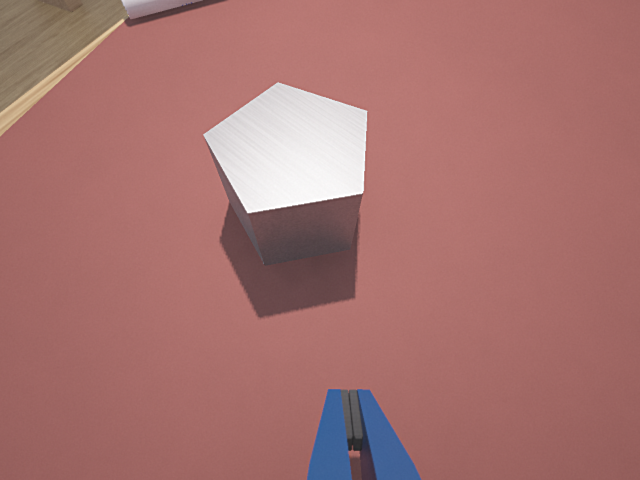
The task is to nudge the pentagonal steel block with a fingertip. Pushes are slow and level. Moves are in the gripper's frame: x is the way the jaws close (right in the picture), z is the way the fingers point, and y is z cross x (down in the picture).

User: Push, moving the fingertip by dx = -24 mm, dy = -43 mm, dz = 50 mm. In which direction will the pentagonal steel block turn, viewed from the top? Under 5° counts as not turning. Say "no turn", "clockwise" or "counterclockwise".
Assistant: clockwise
